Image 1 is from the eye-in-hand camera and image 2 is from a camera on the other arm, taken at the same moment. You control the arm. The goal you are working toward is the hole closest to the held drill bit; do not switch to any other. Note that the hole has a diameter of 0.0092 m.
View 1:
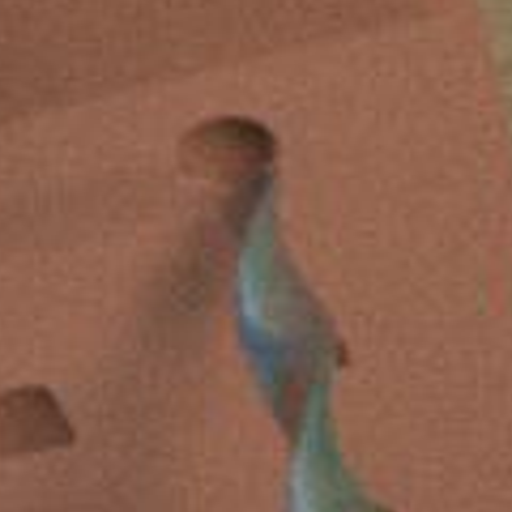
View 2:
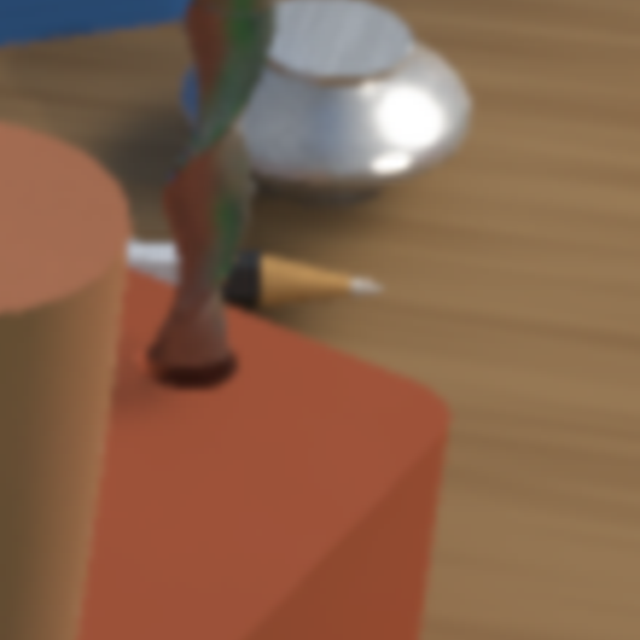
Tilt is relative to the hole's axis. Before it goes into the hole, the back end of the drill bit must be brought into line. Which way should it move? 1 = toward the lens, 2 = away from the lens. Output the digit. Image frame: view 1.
1
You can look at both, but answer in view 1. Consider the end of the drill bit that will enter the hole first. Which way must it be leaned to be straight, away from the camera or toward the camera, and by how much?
Away from the camera, 3°
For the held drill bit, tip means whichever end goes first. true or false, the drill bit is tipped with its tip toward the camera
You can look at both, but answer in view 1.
true
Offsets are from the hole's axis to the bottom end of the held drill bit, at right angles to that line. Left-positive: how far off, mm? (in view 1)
-1.9 mm
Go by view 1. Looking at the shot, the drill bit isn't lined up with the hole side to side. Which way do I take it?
Left
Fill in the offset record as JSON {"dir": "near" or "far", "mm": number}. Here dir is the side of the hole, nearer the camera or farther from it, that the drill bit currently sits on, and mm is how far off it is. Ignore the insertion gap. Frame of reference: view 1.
{"dir": "far", "mm": 2.8}
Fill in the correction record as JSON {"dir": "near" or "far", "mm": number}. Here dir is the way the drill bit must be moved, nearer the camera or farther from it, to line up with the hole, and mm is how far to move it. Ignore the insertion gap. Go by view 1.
{"dir": "near", "mm": 2.8}
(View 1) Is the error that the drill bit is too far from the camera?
Yes
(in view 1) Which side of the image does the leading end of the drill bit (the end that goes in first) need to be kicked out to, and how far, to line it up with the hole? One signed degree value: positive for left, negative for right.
-5°
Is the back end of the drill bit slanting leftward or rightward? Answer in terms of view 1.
It slants rightward.
